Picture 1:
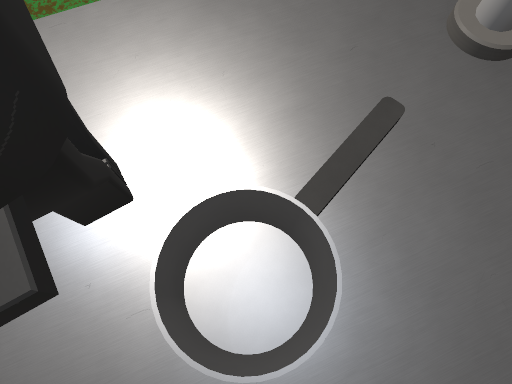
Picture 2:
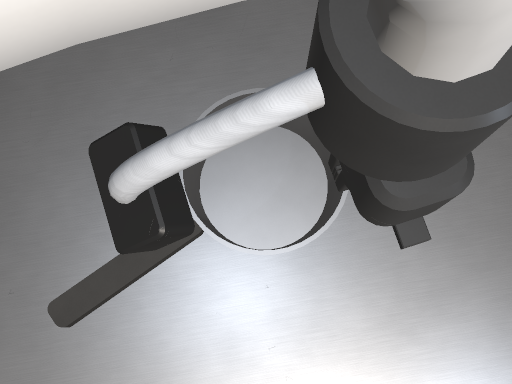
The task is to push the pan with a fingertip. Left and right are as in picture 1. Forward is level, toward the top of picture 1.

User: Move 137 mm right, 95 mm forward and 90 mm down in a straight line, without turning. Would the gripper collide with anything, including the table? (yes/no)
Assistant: no
